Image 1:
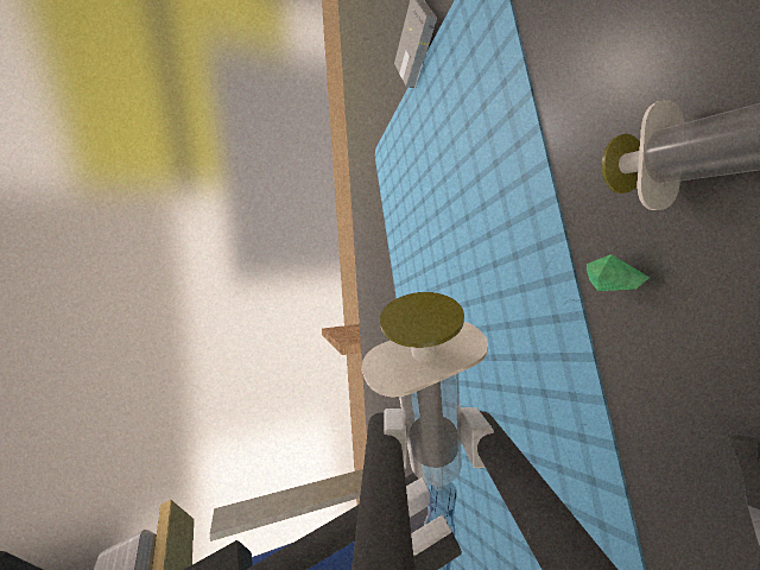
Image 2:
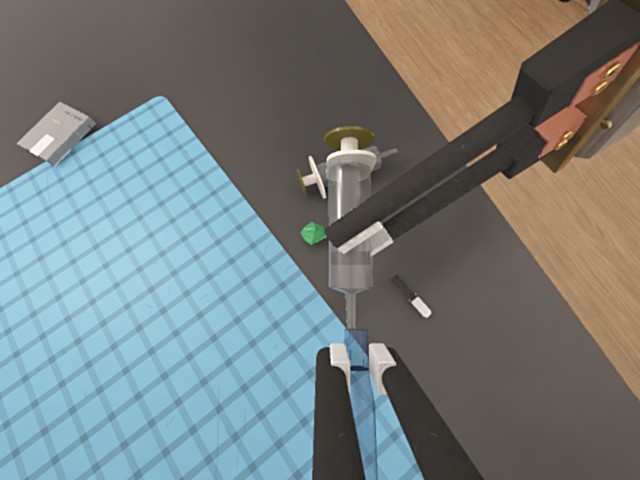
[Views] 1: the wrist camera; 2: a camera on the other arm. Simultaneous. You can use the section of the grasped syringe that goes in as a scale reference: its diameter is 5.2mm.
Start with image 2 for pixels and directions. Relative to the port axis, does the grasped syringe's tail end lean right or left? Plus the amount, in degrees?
Right, 0.7°
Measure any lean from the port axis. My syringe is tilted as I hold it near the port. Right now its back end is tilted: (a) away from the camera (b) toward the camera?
b
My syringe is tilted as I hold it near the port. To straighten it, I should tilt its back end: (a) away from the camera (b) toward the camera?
a
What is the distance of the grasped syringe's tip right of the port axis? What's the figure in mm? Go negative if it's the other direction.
-2.1
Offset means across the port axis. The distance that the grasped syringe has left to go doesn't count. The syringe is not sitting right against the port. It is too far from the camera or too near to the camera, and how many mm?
Too near to the camera, by 1.6 mm.
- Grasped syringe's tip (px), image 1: [438, 486]
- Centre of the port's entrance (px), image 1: [443, 490]
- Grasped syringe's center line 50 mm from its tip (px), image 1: [430, 411]
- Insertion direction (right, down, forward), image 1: [0.02, 0.87, 0.49]
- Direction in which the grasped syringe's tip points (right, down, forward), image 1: [0.14, 0.84, 0.52]
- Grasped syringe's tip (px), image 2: [351, 328]
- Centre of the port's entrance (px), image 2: [355, 329]
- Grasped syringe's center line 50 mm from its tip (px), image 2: [350, 223]
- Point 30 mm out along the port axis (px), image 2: [354, 266]
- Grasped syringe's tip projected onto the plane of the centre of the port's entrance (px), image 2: [351, 329]
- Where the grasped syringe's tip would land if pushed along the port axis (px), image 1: [438, 486]
